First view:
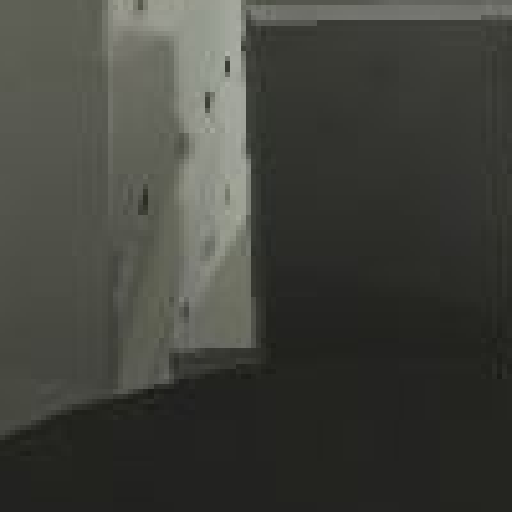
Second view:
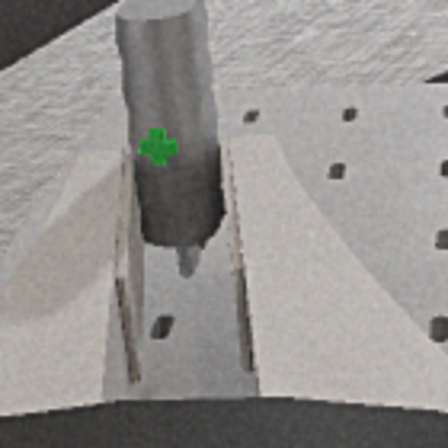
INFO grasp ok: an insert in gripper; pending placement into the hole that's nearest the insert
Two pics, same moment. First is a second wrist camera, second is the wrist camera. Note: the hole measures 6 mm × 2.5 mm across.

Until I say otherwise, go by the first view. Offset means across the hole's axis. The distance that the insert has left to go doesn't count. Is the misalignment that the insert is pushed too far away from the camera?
Yes

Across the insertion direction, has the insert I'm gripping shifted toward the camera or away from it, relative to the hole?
It has shifted away from the camera.

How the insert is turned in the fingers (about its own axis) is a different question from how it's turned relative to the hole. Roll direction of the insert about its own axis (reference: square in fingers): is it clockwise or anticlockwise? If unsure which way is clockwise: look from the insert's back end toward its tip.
clockwise

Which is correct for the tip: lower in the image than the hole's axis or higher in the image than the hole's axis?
lower

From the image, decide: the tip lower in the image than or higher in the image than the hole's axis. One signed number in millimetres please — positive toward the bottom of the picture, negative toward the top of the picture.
4.3

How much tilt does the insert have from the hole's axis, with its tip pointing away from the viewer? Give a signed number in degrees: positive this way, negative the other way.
0
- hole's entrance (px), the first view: x=208, y=100
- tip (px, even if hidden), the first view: x=281, y=136
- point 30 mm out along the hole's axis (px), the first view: x=459, y=96
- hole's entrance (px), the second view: x=162, y=326
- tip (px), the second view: x=190, y=267
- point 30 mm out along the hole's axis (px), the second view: x=134, y=109
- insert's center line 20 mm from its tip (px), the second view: x=173, y=118
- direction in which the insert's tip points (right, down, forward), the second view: [0.10, 0.97, 0.22]
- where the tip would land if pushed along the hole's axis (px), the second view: x=197, y=326
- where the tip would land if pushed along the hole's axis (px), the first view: x=209, y=137
